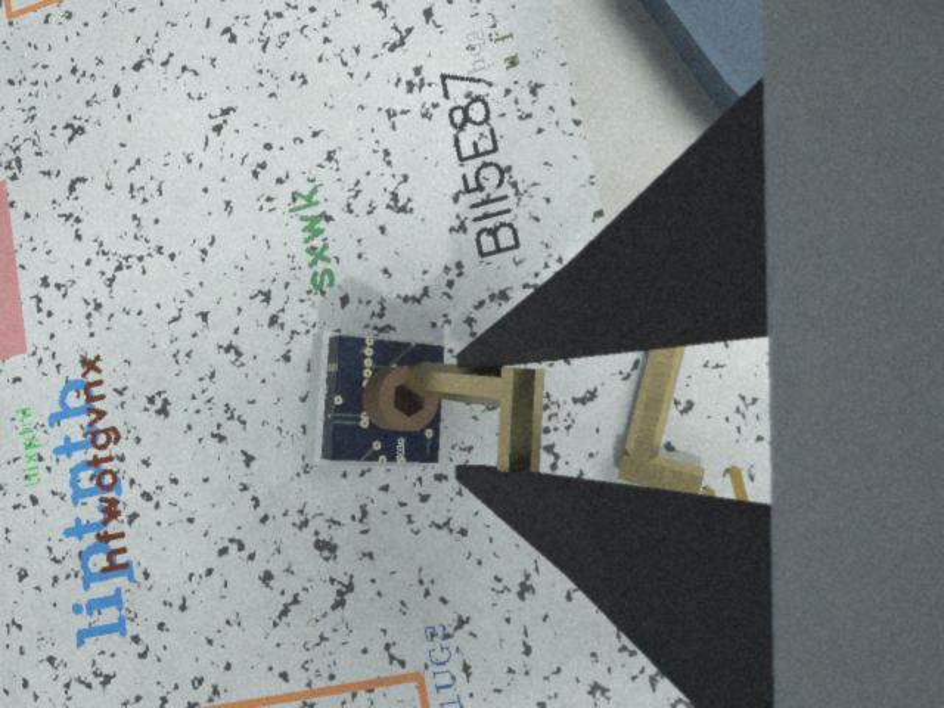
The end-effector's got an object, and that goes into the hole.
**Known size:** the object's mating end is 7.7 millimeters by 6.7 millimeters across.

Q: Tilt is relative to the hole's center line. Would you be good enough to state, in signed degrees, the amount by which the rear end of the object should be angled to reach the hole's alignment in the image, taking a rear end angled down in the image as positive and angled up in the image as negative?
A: -4°
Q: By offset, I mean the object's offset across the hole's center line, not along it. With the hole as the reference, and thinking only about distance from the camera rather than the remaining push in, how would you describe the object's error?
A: Further from the camera than the target
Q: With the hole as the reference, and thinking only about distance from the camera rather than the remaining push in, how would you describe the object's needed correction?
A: Closer to the camera
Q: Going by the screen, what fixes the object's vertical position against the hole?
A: Bring it lower
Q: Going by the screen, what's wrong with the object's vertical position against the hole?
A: It's high
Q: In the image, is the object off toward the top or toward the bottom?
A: Top
